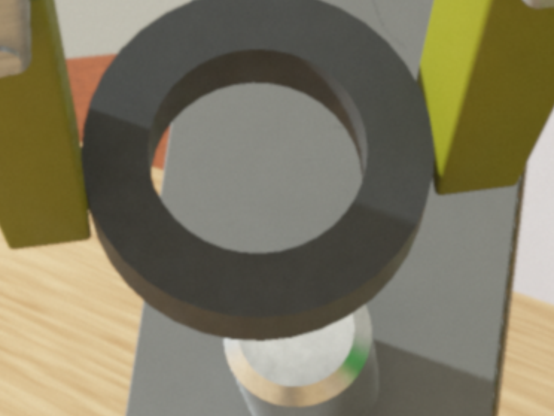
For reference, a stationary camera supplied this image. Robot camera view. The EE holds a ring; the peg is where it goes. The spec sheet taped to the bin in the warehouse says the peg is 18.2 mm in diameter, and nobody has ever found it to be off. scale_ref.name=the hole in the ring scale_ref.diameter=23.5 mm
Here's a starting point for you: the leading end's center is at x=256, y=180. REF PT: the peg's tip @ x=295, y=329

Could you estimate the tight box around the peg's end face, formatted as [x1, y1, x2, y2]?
[238, 274, 354, 386]
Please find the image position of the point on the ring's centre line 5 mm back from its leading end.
x=257, y=161
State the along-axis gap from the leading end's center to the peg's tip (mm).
21.4 mm
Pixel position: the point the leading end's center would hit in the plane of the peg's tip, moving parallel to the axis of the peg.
x=275, y=245
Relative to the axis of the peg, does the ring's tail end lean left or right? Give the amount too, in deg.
right, 7 degrees
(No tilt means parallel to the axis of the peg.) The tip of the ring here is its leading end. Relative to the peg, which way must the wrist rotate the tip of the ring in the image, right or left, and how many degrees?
Right, 7 degrees
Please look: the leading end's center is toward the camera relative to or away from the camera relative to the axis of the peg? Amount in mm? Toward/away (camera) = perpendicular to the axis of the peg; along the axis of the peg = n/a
away, 11.2 mm
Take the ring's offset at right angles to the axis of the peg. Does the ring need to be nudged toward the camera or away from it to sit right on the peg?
Toward it
